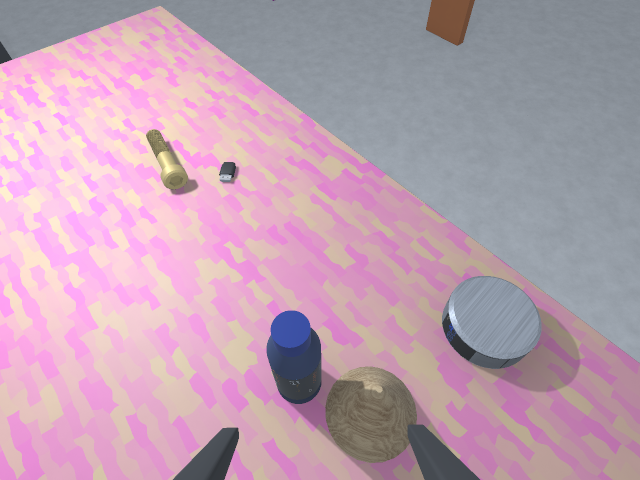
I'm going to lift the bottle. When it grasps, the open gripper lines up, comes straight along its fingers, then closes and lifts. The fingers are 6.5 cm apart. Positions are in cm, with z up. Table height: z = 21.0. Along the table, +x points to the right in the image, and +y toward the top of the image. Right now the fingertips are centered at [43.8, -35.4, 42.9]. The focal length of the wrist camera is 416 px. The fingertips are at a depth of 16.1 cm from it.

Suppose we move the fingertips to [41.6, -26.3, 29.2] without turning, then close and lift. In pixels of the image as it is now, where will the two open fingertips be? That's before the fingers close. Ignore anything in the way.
[252, 341] and [336, 340]

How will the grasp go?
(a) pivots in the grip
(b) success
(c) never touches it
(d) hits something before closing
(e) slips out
b

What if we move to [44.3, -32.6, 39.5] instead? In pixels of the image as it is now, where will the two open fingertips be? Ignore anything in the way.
[266, 386] and [399, 383]

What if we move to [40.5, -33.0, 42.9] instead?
[167, 371] and [322, 368]
